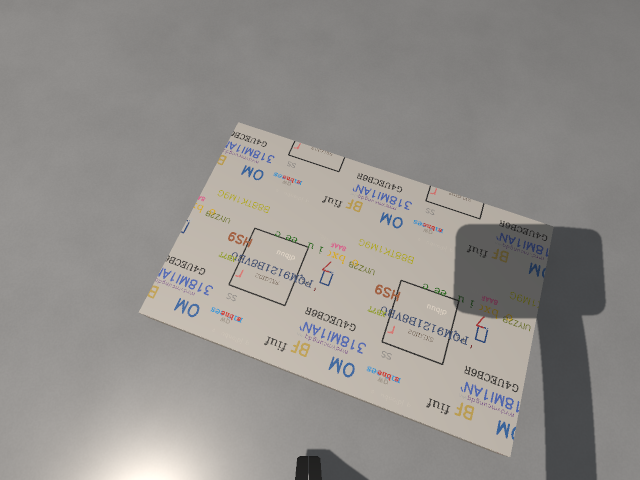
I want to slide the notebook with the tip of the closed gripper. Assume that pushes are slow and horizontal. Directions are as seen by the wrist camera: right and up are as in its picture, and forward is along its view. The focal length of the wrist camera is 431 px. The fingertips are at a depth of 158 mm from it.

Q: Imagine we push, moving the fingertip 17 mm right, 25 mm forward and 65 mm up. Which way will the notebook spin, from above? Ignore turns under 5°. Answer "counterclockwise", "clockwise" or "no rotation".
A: no rotation

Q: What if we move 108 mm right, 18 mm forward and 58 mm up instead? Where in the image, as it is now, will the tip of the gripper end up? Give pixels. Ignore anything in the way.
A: [573, 296]
